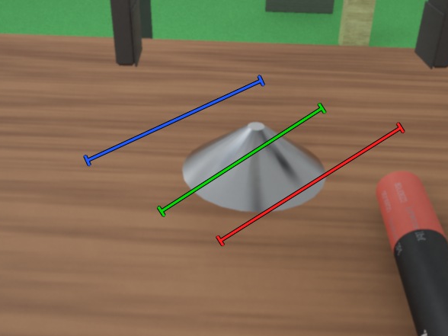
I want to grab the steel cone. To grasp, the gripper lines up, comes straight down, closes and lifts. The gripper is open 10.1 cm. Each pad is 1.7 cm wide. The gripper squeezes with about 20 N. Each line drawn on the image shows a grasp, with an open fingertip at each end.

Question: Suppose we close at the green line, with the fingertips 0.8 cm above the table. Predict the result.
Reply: It slips out of the fingers as they lift.
